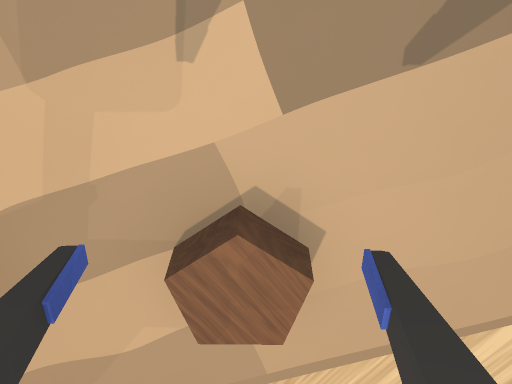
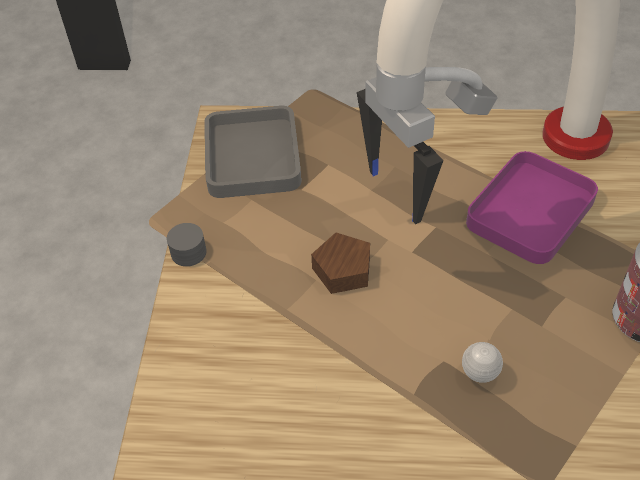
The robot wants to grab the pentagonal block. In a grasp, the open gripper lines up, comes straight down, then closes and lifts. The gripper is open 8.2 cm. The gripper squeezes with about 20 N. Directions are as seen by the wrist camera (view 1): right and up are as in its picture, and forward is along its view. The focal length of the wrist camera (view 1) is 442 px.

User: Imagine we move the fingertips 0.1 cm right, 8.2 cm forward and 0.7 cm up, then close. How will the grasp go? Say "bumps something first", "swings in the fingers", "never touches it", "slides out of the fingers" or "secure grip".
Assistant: slides out of the fingers
